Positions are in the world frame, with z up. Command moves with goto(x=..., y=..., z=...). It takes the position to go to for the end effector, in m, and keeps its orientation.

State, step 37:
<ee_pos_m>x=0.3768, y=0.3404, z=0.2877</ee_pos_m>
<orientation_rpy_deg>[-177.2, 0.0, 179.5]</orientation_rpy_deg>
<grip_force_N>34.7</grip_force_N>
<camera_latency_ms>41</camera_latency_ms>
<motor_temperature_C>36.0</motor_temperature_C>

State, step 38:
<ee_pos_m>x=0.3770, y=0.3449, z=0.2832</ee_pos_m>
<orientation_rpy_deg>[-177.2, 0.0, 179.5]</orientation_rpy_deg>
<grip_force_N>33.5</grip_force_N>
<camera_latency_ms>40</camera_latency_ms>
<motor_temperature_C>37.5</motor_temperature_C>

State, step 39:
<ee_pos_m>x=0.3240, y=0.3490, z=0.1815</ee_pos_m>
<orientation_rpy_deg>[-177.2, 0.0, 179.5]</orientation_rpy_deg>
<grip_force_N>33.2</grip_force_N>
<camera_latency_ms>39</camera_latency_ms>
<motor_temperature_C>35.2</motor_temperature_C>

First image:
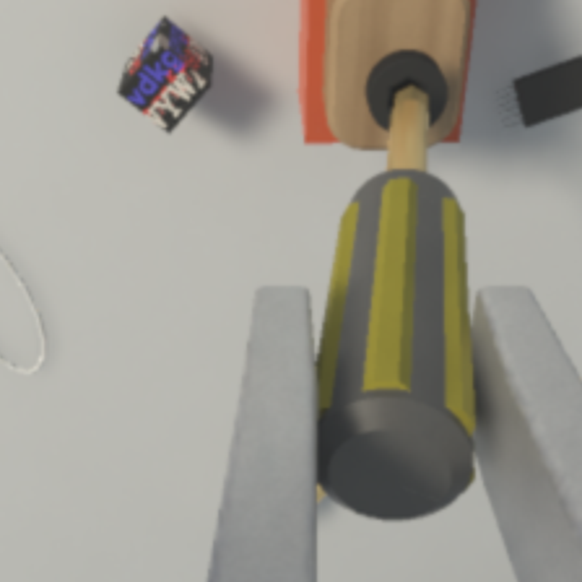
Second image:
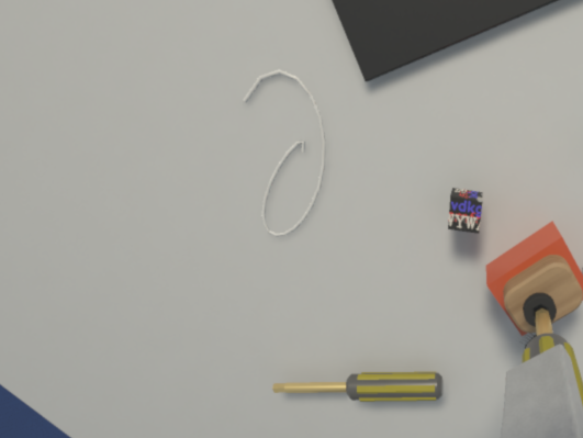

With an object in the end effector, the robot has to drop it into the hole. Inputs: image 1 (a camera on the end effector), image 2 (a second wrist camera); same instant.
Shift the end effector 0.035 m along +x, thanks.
goto(x=0.3590, y=0.3490, z=0.1815)

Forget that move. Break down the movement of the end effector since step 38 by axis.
x=-0.0530, y=0.0041, z=-0.1017

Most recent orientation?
[-177.2, 0.0, 179.5]
